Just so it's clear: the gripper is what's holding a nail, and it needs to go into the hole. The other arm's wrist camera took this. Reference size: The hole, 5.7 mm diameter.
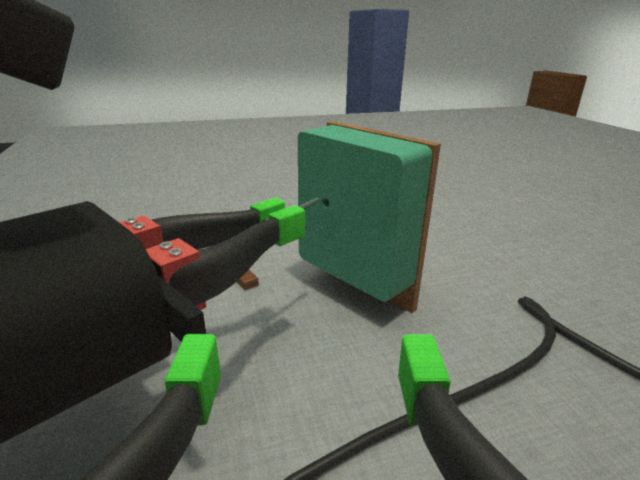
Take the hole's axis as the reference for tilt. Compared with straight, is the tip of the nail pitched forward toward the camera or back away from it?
The tip is pitched back away from the camera.
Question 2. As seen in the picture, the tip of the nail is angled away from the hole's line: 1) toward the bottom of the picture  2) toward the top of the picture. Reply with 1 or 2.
2
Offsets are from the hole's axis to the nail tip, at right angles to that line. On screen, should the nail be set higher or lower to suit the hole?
lower
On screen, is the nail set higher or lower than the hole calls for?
higher
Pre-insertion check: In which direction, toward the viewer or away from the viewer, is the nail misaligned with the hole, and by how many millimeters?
Toward the viewer, 4.5 mm
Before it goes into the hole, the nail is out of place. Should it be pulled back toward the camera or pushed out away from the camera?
Pushed out
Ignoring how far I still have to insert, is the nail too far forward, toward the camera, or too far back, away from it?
It's too far forward.
